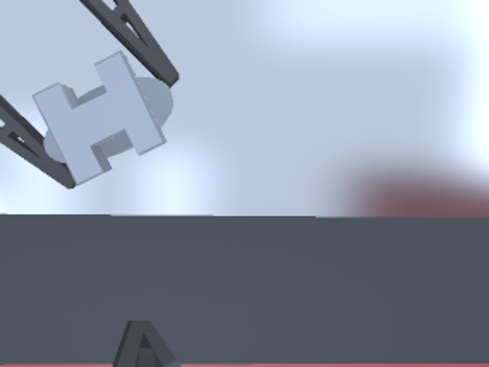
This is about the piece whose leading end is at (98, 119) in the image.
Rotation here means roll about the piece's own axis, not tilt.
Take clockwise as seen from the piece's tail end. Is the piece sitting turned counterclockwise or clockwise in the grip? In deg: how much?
Counterclockwise, 19.5 deg
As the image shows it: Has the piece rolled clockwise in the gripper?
Yes
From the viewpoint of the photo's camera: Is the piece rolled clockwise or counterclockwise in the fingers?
Clockwise
